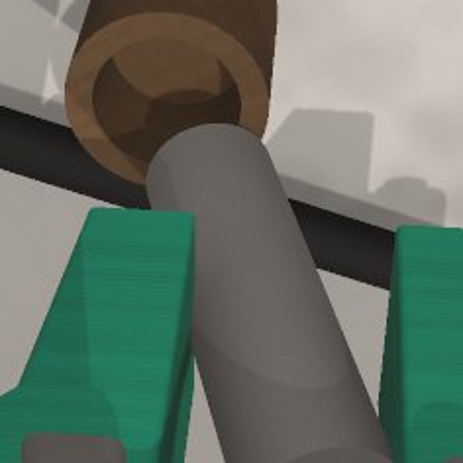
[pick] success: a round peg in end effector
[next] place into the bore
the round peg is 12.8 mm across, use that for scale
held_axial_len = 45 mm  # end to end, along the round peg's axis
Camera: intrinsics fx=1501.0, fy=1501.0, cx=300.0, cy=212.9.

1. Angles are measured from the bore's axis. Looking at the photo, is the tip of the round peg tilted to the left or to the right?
To the left.

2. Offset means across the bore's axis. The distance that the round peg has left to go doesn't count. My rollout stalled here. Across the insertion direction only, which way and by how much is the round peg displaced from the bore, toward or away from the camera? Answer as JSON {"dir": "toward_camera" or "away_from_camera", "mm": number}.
{"dir": "away_from_camera", "mm": 5.6}

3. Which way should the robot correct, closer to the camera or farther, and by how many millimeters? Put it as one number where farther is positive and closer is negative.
-5.6 mm

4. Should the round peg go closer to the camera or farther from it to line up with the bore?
Closer

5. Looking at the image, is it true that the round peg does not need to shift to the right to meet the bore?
Yes
